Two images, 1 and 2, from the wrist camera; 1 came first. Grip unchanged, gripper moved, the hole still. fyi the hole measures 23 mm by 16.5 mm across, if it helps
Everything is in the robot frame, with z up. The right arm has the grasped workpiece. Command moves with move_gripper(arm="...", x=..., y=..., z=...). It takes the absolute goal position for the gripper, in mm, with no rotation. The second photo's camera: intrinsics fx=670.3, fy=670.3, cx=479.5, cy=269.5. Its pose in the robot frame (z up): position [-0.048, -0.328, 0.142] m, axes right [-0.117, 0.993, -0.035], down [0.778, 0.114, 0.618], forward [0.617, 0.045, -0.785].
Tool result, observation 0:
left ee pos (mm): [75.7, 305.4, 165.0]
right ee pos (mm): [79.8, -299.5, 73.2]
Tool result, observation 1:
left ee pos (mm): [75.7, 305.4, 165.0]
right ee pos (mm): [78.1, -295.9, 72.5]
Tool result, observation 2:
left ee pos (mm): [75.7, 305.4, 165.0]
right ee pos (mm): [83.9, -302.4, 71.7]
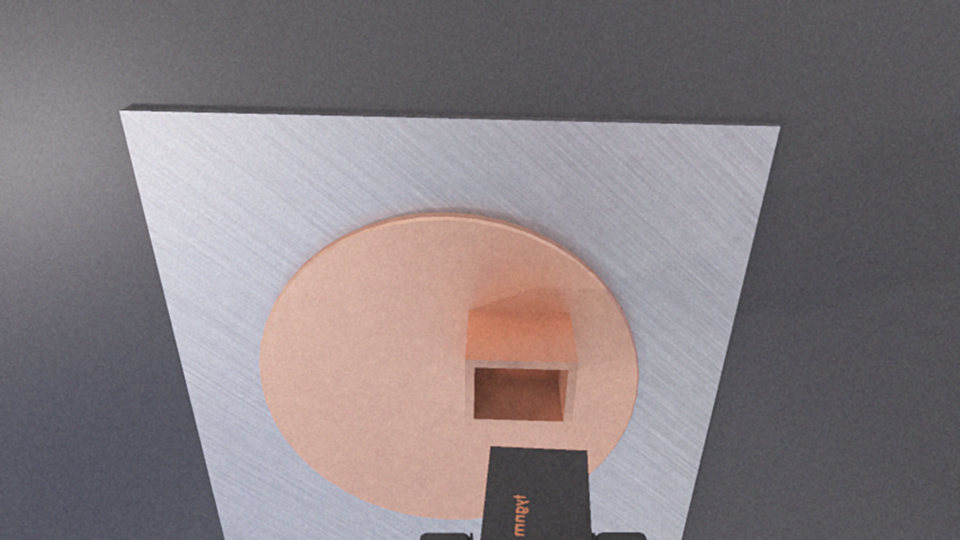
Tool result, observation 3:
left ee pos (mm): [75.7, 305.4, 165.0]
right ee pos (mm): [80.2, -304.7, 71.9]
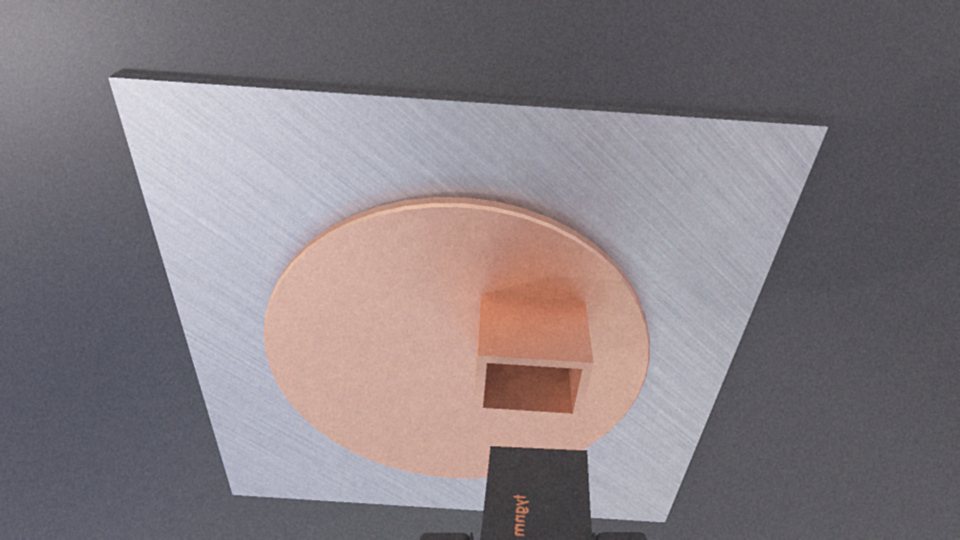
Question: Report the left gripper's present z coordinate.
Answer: 165.0 mm

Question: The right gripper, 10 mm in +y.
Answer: move_gripper(arm="right", x=80.2, y=-294.7, z=71.9)
